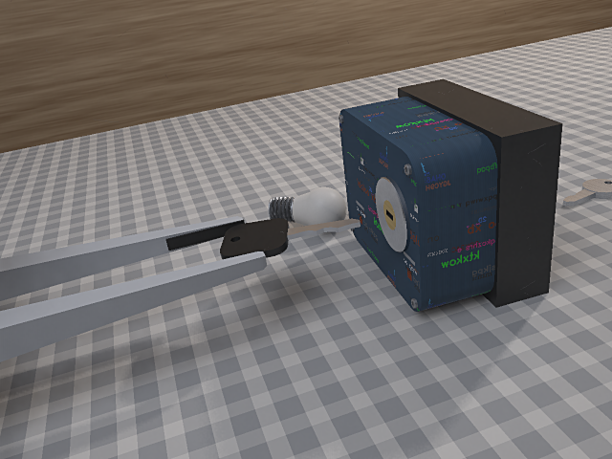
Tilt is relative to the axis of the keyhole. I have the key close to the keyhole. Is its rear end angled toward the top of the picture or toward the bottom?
Top
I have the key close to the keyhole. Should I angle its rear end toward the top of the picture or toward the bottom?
Bottom
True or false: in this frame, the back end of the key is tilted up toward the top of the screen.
True
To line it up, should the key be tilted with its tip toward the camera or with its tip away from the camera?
Tilt it 17° with its tip away from the camera.
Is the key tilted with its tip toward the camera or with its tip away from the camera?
It's tilted 17° with its tip toward the camera.
